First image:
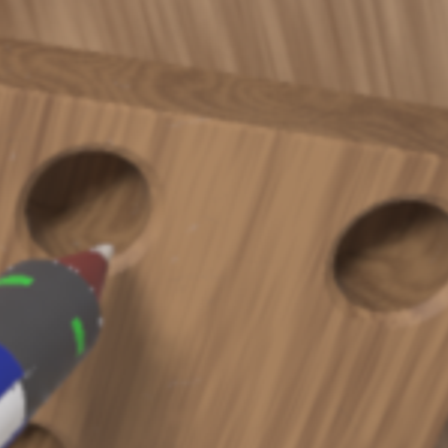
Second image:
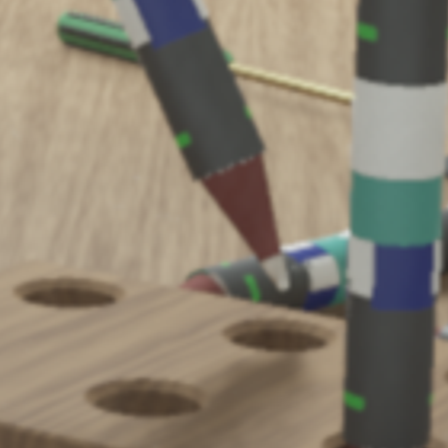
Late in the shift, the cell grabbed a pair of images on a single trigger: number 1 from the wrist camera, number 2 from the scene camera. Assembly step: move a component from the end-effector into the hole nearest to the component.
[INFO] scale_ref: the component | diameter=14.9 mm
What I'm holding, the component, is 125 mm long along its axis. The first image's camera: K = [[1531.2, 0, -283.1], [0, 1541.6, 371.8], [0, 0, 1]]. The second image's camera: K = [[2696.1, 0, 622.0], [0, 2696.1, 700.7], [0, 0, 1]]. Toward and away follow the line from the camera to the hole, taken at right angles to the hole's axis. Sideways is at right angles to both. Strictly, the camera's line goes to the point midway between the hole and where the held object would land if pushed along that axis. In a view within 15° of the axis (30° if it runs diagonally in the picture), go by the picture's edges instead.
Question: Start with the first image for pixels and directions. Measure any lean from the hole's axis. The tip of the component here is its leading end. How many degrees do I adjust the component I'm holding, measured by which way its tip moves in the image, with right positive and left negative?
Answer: -24.7°
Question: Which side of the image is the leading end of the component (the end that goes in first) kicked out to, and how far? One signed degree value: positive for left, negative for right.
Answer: -24.7°
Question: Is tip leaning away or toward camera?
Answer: away
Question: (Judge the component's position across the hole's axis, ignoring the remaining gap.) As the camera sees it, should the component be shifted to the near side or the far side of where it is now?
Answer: the near side
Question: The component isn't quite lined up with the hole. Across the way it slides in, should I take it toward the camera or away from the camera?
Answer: toward
